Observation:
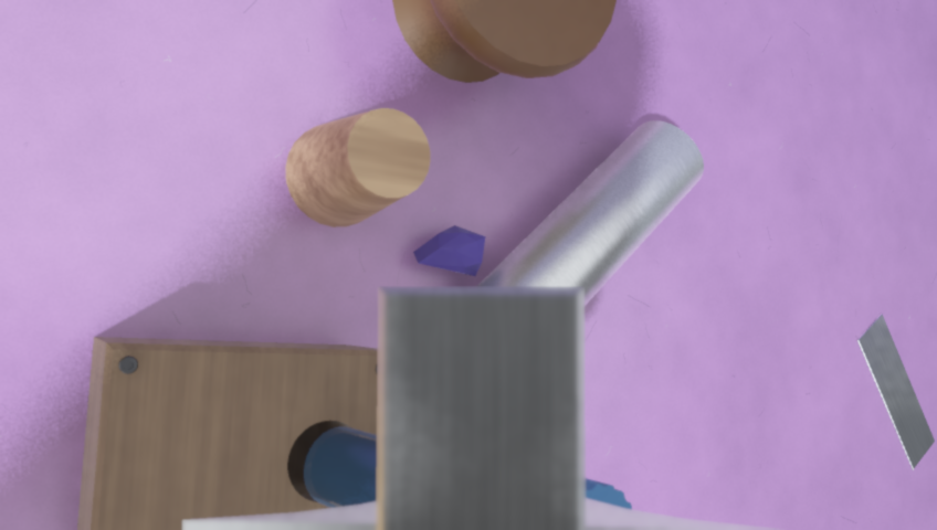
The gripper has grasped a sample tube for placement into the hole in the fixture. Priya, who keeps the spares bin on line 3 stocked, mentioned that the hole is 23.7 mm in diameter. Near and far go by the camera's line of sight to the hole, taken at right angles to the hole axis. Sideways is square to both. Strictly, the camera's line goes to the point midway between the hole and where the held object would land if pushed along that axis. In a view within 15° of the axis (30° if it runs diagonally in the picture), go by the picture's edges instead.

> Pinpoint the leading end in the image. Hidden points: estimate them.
(336, 465)
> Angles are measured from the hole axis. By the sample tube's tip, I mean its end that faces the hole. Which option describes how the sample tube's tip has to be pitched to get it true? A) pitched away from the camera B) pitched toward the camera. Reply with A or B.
A
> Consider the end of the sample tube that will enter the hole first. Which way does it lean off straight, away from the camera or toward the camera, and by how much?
Toward the camera, 13°
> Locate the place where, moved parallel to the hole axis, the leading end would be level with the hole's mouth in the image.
(327, 461)
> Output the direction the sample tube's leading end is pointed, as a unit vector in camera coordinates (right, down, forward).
[-0.68, 0.00, 0.73]
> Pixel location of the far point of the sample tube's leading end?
(360, 478)
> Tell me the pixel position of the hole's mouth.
(327, 461)
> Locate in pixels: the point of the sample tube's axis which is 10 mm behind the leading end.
(356, 472)
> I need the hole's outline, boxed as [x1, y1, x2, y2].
[287, 420, 365, 502]
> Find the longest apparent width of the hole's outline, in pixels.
85
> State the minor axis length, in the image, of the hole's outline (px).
75
